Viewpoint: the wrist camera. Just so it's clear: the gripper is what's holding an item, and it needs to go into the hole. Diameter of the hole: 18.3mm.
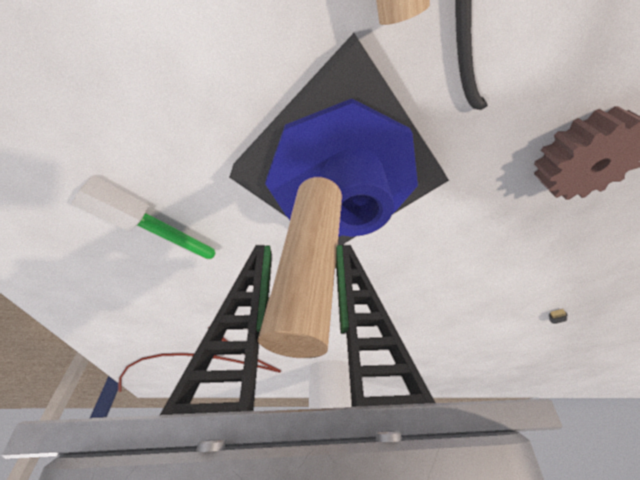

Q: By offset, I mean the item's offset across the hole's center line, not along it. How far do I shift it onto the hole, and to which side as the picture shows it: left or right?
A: 15.6 mm to the right

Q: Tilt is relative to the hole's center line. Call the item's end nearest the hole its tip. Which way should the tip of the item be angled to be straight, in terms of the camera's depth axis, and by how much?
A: Toward the camera, 2.2°

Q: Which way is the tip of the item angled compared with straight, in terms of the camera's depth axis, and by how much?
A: Away from the camera, 2.2°

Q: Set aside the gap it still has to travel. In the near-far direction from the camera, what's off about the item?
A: It's too near the camera.

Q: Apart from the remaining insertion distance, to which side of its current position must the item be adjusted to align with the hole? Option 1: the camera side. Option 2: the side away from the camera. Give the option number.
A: 2

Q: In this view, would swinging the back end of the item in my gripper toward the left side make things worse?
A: Yes

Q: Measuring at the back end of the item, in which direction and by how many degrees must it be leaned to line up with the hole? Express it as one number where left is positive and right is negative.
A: -7.7°

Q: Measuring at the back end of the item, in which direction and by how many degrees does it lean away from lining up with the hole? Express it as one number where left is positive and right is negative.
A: +7.7°
